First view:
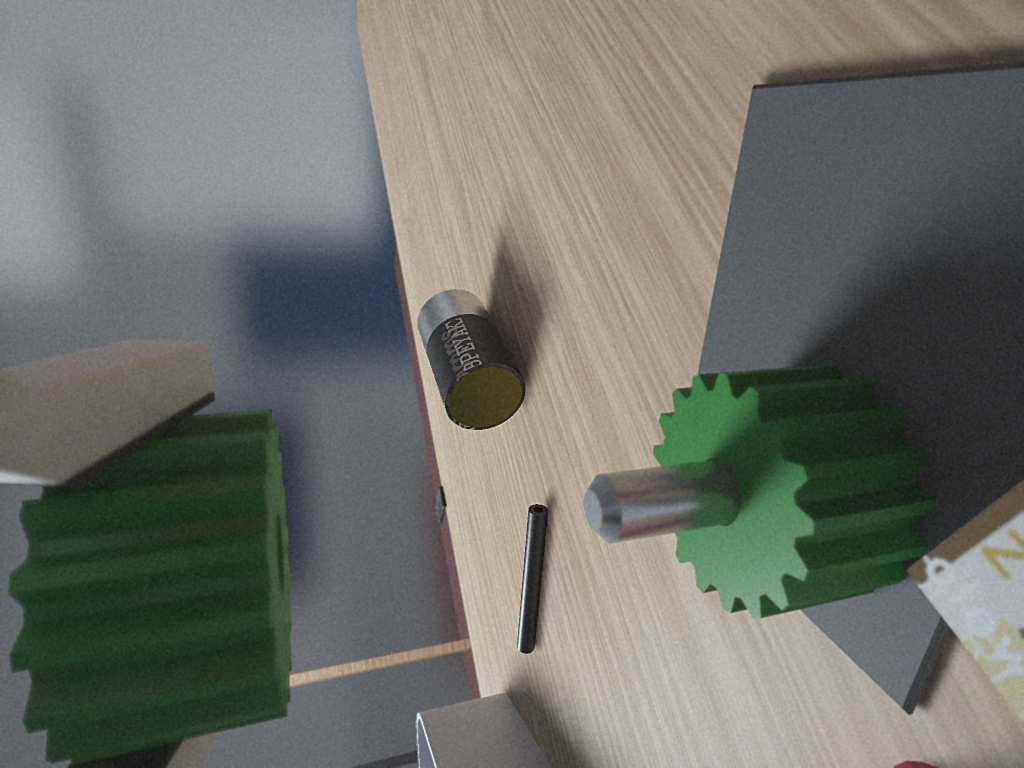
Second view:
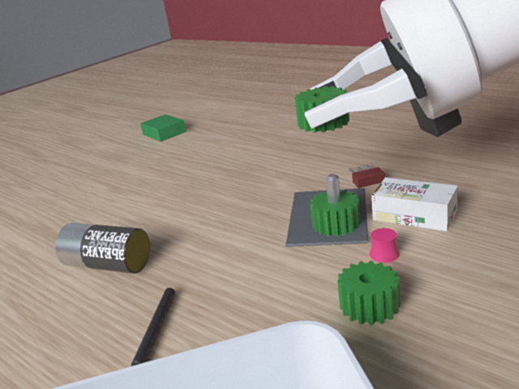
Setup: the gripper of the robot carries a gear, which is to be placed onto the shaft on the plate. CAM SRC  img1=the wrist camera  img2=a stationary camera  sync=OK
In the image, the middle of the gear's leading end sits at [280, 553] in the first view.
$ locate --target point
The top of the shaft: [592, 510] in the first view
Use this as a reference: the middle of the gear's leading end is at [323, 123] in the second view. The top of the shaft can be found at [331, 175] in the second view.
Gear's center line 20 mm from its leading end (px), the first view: [93, 580]
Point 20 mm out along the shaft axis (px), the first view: [452, 530]
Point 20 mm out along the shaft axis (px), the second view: [329, 150]
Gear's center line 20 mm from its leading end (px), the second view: [320, 95]
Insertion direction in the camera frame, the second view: [0.14, 0.88, 0.45]
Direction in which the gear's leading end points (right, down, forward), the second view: [0.14, 0.88, 0.45]
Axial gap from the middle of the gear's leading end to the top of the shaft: 41.2 mm
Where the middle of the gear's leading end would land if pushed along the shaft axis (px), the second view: [328, 176]
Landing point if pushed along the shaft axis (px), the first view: [583, 509]
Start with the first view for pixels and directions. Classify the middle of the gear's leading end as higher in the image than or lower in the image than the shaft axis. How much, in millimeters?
Higher, 0.3 mm
